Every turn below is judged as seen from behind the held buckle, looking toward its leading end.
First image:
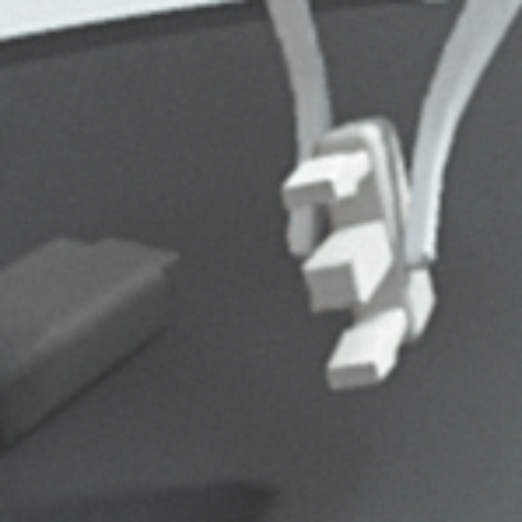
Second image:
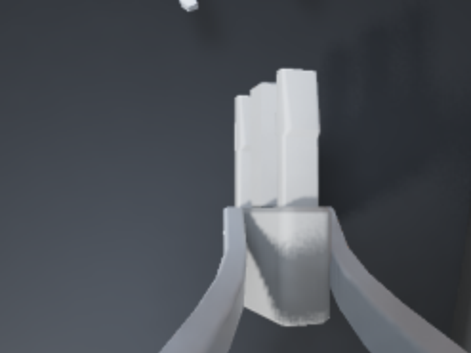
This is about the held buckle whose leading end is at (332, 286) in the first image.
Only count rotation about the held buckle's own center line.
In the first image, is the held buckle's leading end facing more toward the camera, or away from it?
toward
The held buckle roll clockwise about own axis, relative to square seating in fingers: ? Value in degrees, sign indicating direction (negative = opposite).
15
